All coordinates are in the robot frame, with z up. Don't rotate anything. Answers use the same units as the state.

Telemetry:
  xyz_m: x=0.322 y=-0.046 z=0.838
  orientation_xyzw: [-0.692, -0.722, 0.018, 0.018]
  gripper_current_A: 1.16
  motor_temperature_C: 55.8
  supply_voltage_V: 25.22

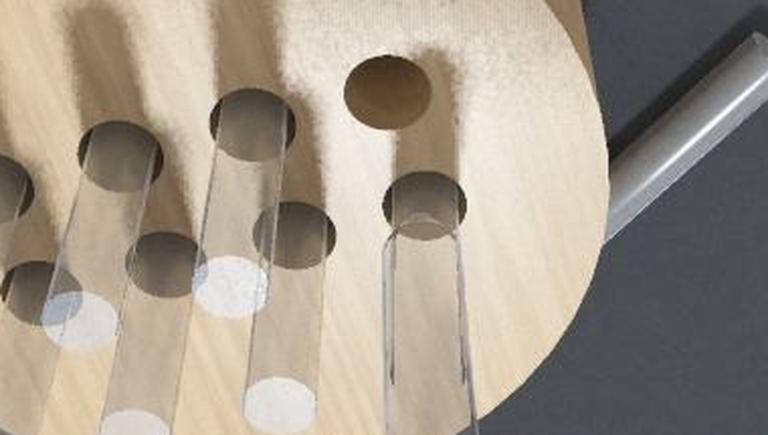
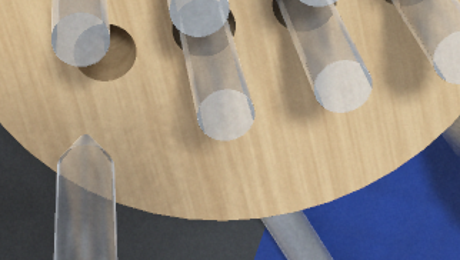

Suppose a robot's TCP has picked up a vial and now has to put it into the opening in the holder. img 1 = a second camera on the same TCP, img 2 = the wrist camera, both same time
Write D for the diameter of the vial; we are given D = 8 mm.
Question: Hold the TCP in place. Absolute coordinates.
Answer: x=0.322 y=-0.046 z=0.838

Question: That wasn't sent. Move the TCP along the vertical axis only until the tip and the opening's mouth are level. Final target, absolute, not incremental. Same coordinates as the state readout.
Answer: x=0.322 y=-0.046 z=0.810
